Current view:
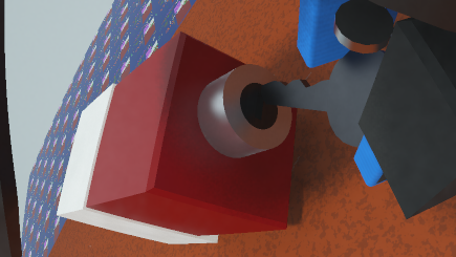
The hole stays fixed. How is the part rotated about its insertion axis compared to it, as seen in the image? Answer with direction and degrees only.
counterclockwise 18 degrees
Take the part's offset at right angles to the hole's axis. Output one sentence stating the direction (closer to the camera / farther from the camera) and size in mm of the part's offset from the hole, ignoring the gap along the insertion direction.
The part is 3.8 mm farther from the camera.
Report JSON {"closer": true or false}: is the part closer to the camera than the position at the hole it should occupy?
{"closer": false}
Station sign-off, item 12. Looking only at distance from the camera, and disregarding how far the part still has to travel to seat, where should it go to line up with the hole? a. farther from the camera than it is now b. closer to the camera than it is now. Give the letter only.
b
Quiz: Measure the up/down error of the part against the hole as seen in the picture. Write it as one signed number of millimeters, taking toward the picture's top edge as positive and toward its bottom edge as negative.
+3.7 mm
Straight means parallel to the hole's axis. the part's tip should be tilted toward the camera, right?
yes
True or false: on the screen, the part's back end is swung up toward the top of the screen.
False
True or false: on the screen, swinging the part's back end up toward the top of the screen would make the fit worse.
False
